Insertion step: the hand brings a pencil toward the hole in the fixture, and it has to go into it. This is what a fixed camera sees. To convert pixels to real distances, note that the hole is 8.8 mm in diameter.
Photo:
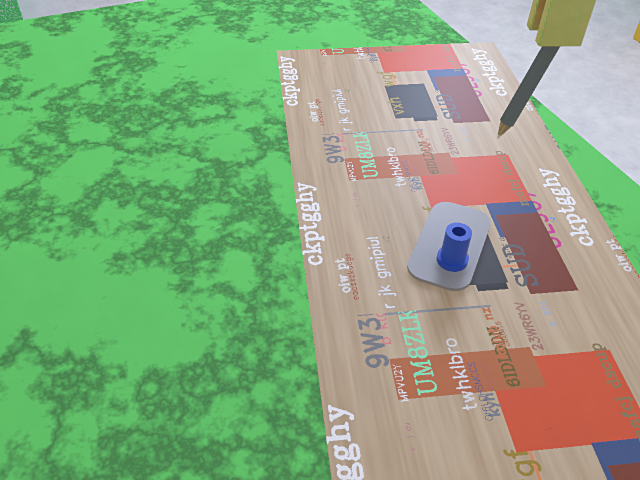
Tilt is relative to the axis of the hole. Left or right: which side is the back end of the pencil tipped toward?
Right
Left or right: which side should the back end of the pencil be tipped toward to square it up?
Left
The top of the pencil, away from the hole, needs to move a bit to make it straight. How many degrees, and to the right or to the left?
15° to the left
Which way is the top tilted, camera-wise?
Away from the camera.
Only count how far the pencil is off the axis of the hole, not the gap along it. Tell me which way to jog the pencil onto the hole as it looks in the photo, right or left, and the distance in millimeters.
Left, 8.5 millimeters
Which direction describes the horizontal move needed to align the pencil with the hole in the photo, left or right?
Left
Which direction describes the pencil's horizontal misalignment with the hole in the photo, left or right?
Right
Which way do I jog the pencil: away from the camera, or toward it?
toward
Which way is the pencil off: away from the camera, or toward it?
away
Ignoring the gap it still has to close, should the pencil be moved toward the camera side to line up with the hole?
Yes
